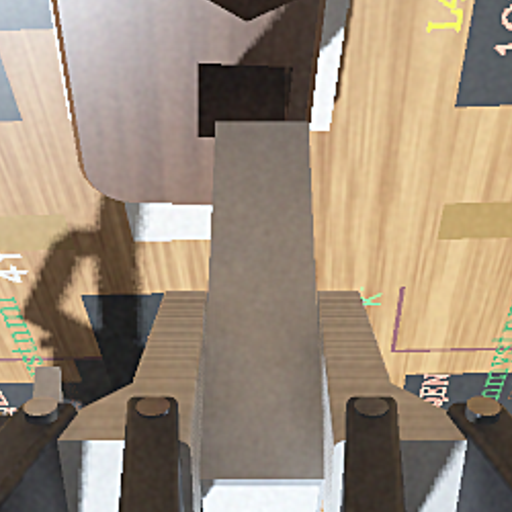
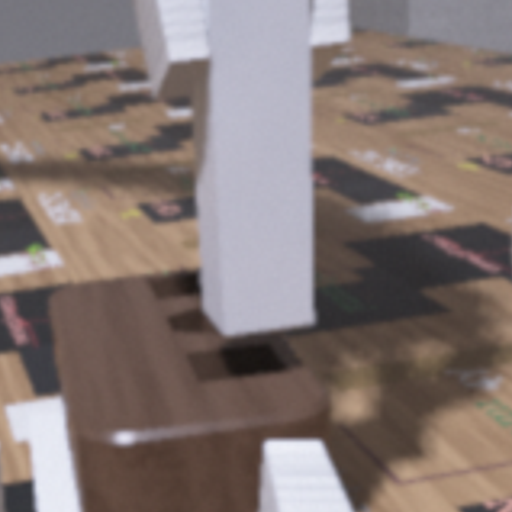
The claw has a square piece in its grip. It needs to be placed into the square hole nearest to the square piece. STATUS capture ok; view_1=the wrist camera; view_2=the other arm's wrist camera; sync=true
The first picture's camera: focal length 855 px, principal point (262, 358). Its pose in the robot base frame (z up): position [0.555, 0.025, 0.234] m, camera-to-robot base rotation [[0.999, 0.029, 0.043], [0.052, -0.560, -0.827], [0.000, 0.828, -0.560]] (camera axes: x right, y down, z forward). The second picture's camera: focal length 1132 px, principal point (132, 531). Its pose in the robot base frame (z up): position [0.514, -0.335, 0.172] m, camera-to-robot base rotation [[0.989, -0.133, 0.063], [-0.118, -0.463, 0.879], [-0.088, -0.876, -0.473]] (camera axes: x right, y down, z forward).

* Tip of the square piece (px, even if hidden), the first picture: (262, 153)
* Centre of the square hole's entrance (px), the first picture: (243, 103)
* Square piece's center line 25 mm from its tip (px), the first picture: (262, 241)
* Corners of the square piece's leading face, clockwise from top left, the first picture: (220, 122), (304, 122), (300, 183), (223, 183)
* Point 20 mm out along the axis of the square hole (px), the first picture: (242, 168)
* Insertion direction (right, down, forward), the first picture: [0.00, -0.83, 0.56]
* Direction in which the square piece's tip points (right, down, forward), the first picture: [0.00, -0.83, 0.56]
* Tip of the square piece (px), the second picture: (256, 320)
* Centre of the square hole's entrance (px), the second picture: (235, 362)
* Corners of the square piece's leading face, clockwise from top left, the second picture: (208, 313), (284, 303), (307, 326), (227, 337)
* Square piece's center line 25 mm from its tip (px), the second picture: (252, 202)
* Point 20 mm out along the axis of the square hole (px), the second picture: (231, 273)
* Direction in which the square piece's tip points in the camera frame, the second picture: [0.09, 0.88, 0.47]
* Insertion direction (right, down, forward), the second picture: [0.09, 0.88, 0.47]
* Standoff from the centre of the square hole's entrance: 1.06 cm
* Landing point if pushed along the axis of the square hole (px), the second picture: (258, 366)
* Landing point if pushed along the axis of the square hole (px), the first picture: (262, 120)

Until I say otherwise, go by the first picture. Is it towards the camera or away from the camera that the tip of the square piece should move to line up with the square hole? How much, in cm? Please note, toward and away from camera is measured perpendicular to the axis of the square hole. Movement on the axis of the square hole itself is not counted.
0.47 cm towards

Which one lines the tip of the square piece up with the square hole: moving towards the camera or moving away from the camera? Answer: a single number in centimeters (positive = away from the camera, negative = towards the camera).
-0.47

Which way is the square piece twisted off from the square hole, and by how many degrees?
Counterclockwise, 3.0°

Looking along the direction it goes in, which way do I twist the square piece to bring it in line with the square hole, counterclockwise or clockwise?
Twist it 3.0° clockwise.
